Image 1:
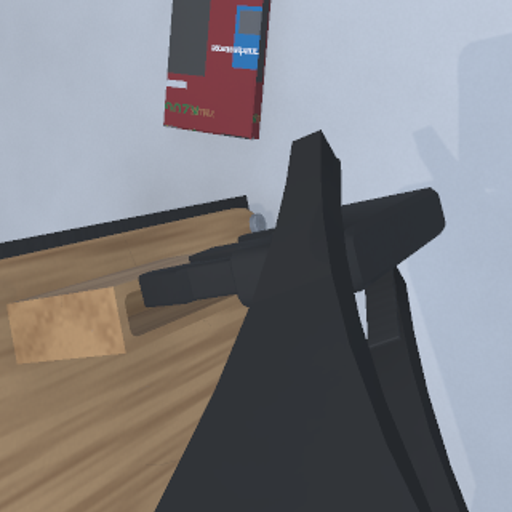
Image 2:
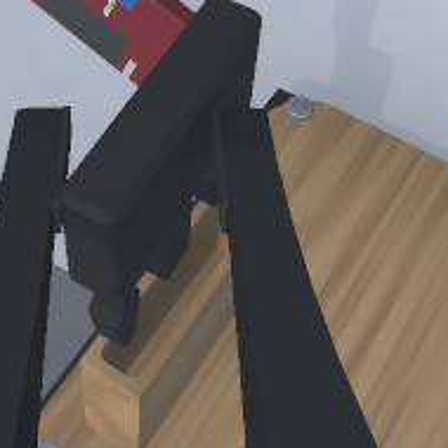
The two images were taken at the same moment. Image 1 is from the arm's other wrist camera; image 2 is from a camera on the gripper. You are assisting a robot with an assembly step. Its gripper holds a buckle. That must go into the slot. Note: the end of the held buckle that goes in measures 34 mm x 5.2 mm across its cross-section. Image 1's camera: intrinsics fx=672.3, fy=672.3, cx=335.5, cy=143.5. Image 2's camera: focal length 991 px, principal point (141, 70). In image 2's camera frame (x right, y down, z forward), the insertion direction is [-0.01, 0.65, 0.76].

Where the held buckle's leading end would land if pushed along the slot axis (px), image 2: (162, 262)
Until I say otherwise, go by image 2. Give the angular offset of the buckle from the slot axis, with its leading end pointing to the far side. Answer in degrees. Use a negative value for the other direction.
0
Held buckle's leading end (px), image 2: (163, 258)
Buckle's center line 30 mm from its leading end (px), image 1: (351, 240)
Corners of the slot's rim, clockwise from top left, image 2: (224, 183), (261, 203), (136, 382), (96, 356)
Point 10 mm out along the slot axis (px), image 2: (186, 241)
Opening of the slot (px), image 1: (200, 289)
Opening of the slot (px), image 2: (183, 275)
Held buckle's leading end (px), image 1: (202, 266)
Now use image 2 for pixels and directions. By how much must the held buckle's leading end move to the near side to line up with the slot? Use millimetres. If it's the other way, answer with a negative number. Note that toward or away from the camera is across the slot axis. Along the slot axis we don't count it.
2.0
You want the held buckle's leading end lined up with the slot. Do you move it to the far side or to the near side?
Near side
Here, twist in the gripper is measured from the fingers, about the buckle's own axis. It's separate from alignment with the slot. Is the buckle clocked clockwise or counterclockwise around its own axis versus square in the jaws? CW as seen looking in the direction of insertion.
Clockwise
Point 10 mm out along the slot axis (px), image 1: (246, 282)
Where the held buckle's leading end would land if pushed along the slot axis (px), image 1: (196, 267)
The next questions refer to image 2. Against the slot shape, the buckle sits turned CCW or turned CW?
CCW
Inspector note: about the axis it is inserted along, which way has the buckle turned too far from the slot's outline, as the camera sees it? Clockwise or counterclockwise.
counterclockwise
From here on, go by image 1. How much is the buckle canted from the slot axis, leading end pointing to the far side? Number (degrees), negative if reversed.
0
